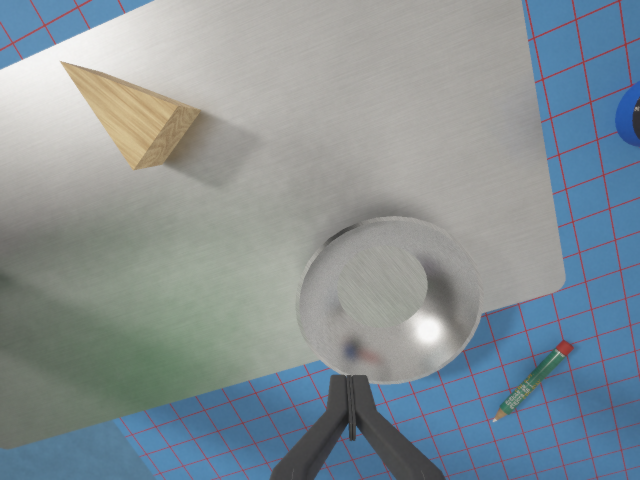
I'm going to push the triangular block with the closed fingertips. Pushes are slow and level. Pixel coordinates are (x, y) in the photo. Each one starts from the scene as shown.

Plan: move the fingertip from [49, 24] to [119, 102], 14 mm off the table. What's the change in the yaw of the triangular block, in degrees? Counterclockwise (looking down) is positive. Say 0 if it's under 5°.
22

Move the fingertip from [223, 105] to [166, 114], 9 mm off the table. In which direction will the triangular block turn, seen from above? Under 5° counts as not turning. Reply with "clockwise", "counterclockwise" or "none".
none

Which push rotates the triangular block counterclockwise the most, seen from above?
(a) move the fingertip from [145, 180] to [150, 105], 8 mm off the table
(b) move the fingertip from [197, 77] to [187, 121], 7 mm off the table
(a)
